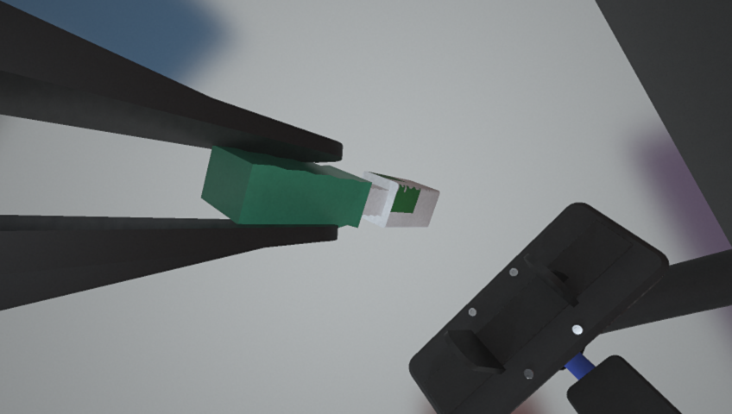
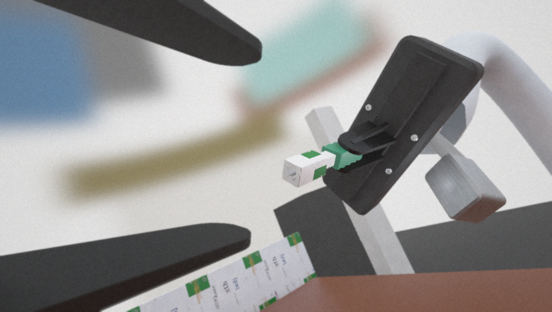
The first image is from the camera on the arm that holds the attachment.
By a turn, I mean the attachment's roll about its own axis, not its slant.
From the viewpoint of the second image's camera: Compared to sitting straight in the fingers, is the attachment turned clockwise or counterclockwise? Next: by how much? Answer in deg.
17° counterclockwise
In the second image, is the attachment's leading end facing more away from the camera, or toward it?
Toward
